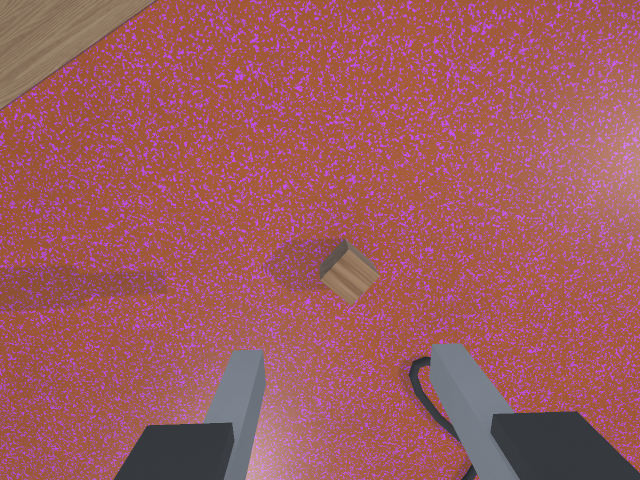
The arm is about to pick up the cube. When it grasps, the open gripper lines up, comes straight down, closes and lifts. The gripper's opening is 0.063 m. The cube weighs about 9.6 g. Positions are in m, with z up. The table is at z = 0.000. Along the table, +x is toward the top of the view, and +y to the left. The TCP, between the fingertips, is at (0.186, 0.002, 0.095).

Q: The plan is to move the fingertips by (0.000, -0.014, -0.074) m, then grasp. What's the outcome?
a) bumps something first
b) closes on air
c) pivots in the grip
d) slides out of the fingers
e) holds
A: e

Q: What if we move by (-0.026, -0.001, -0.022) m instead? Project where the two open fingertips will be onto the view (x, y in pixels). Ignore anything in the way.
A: (276, 382) and (410, 377)

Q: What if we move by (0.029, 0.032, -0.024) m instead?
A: (195, 272) and (342, 268)
